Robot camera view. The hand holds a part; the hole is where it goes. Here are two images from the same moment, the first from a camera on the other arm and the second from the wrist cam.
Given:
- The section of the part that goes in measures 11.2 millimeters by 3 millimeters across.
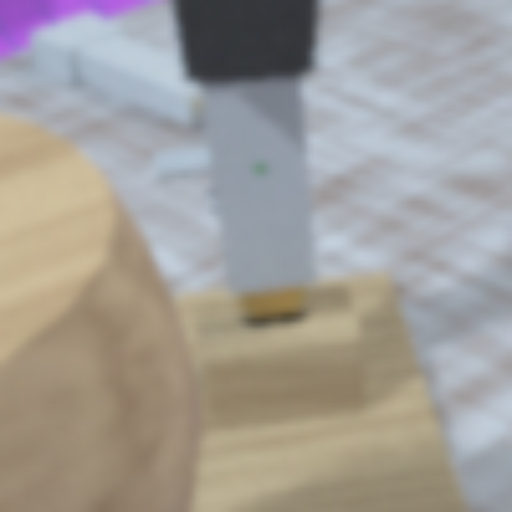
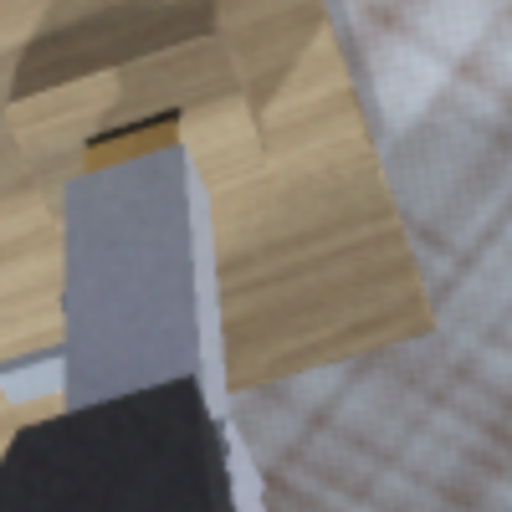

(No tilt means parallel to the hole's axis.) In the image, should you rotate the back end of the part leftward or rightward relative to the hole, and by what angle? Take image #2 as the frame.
Leftward, 4°
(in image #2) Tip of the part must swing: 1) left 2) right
2
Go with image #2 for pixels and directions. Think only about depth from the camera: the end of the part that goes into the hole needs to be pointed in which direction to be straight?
Away from the camera
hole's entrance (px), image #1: [275, 319]
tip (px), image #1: [273, 308]
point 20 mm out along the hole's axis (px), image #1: [267, 210]
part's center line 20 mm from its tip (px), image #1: [264, 215]
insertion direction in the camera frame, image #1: [0.07, 0.86, 0.50]
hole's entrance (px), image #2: [136, 136]
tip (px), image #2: [134, 143]
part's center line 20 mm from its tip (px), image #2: [139, 260]
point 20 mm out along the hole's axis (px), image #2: [131, 213]
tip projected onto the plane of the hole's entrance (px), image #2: [134, 135]
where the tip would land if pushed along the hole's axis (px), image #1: [274, 319]
